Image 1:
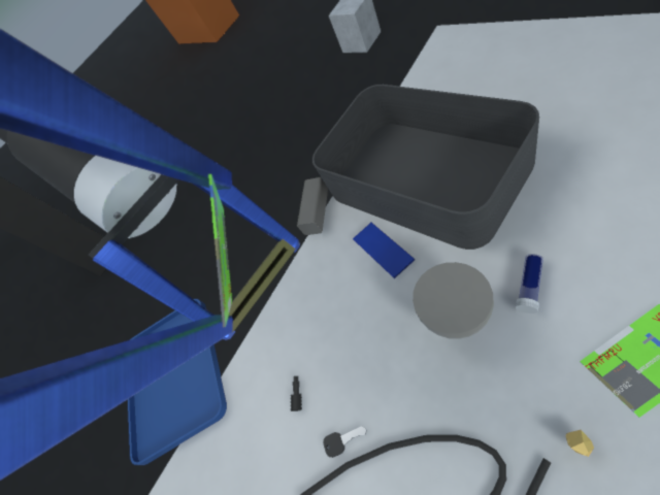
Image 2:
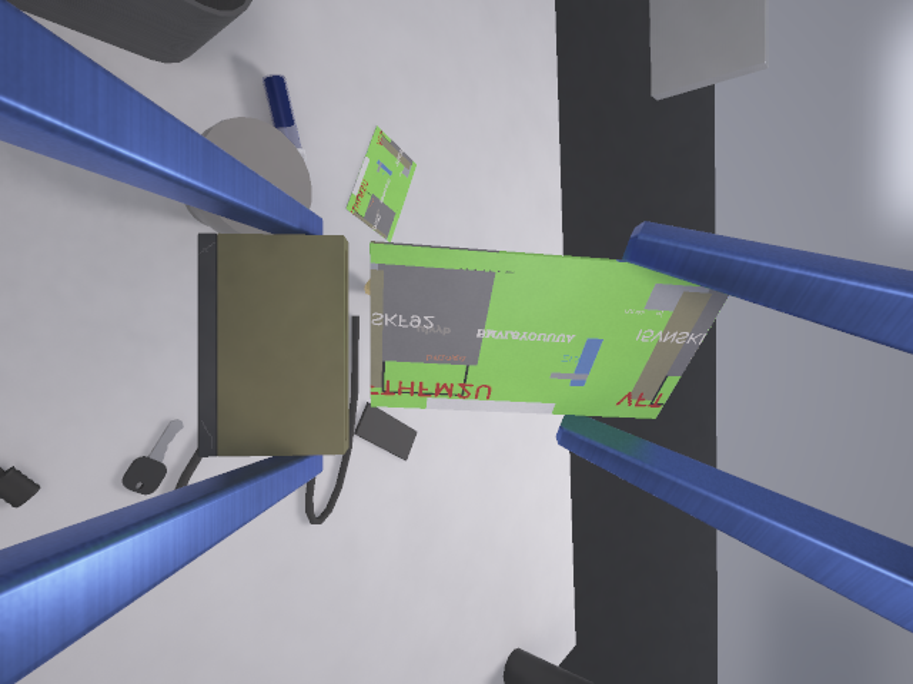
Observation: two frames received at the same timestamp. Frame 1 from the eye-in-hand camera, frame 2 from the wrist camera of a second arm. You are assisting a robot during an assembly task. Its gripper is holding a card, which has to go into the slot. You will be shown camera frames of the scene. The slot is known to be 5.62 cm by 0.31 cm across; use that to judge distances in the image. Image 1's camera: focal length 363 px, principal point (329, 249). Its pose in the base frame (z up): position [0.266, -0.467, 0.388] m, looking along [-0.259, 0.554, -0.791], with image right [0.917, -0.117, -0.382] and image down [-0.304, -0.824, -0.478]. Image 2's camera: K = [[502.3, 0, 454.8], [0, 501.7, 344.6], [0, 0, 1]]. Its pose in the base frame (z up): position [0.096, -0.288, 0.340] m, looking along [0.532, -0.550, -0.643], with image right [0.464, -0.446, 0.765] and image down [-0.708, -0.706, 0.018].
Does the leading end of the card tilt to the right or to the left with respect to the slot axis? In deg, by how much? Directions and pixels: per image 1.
Right, 1°
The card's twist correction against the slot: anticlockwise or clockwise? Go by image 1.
The twist correction is clockwise.
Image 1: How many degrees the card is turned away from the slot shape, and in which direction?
43° counterclockwise
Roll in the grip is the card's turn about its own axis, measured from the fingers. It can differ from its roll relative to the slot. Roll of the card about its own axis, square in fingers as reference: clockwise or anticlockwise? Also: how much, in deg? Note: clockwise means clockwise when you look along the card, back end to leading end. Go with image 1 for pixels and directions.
Anticlockwise, 5°
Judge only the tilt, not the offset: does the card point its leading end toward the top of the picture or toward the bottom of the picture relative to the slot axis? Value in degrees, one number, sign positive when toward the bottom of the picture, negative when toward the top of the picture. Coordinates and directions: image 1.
-3
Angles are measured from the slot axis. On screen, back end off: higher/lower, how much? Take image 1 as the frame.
Lower, 3°
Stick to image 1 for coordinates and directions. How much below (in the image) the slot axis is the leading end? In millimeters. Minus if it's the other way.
-17
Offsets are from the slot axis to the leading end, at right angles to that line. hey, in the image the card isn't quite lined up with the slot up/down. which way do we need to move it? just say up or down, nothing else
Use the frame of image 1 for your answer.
down
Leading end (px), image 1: (226, 255)
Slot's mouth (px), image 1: (258, 284)
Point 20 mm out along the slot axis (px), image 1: (260, 284)
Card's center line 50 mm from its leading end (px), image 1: (222, 253)
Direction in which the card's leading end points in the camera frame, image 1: [-0.23, 0.03, 0.97]
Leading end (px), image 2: (370, 335)
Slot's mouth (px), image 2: (346, 345)
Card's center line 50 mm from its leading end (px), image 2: (563, 346)
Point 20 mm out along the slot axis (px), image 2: (413, 345)
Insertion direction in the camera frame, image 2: [-1.00, 0.00, -0.08]
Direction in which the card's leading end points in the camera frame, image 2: [-0.99, -0.06, -0.10]
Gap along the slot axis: 9 mm
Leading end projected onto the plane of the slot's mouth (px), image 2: (332, 335)
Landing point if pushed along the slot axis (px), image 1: (227, 256)
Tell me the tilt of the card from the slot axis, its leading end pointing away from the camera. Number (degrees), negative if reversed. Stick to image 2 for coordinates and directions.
-1
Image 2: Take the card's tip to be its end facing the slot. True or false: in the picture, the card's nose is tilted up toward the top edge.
True
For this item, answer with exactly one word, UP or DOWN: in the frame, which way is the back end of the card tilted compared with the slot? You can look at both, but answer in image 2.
DOWN
